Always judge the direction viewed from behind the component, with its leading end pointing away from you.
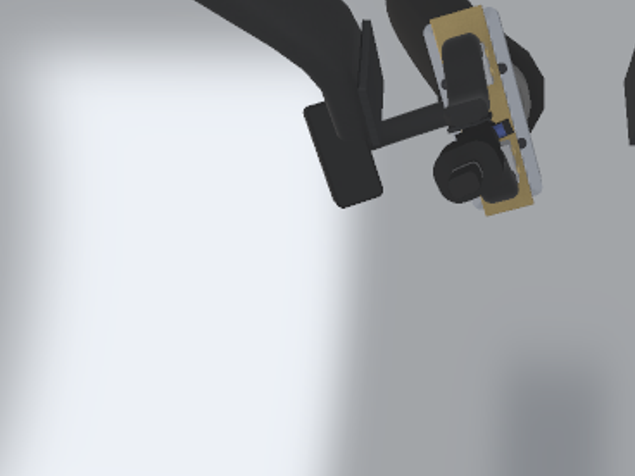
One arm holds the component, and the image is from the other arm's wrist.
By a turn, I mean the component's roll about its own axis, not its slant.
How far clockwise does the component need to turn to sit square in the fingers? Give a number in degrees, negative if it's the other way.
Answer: -8.3
